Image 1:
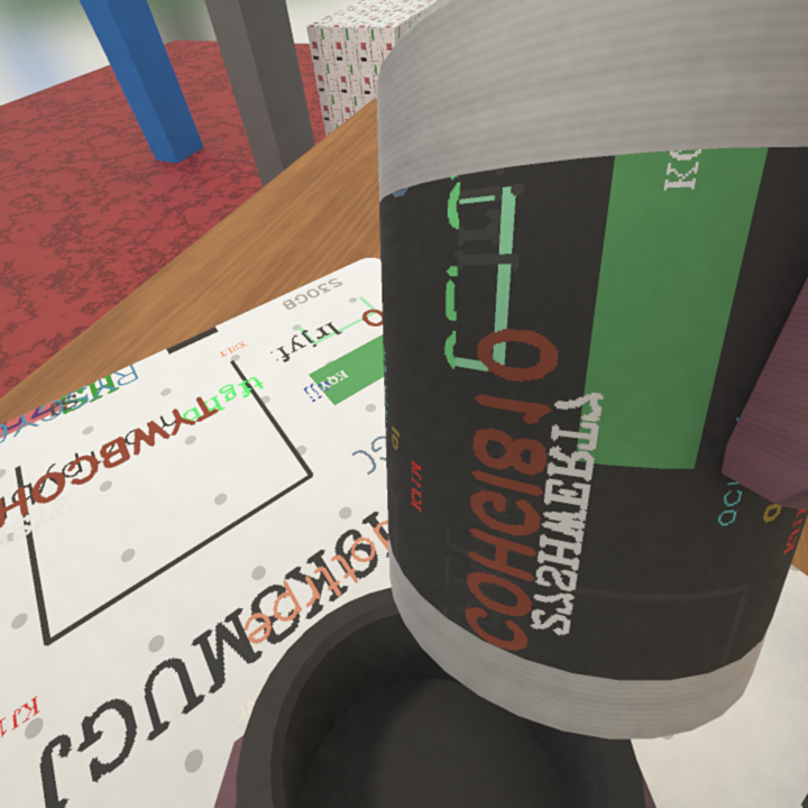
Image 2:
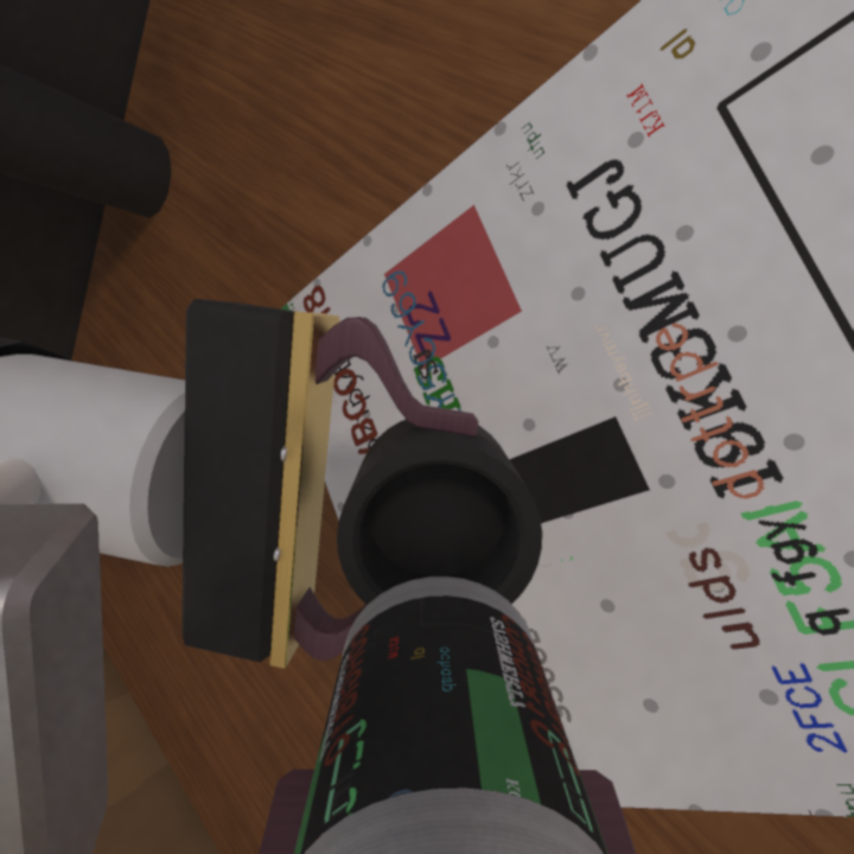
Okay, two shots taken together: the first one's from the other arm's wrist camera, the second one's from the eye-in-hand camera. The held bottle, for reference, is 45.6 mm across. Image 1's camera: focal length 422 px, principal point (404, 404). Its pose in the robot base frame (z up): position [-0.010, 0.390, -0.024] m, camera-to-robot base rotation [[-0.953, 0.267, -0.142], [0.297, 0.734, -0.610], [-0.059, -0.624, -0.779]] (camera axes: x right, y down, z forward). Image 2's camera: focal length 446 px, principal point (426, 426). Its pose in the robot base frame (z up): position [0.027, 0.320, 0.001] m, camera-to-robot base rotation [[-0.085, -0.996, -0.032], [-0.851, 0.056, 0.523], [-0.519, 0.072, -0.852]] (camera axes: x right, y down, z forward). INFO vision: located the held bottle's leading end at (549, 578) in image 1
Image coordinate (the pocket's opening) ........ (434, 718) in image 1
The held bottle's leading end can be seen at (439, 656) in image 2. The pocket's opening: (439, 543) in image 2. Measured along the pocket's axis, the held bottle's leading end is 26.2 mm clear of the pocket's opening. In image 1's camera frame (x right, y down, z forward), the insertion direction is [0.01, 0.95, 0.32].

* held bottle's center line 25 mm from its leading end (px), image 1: (568, 414)
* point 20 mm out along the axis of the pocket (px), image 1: (436, 620)
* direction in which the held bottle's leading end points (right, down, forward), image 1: [0.01, 0.95, 0.32]
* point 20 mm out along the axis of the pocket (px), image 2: (442, 582)
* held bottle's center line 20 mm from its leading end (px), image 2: (442, 730)
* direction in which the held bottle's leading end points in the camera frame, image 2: [-0.01, -0.23, 0.97]
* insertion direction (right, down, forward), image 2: [-0.01, -0.23, 0.97]
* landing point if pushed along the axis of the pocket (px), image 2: (435, 592)
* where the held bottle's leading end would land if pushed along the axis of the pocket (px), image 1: (533, 709)
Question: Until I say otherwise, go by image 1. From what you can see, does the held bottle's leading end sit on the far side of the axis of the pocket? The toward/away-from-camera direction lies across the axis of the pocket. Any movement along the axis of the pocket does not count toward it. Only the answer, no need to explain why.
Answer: yes
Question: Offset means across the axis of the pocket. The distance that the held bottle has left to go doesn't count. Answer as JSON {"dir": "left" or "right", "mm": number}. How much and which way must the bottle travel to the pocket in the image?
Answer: {"dir": "left", "mm": 15.4}
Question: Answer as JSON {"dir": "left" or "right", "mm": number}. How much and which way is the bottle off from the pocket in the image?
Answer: {"dir": "right", "mm": 15.4}
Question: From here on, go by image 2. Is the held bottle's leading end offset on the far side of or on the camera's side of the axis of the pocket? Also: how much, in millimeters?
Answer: 16.1 mm to the far side
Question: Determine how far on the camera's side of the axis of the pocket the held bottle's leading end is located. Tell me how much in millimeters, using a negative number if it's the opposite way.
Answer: -16.1
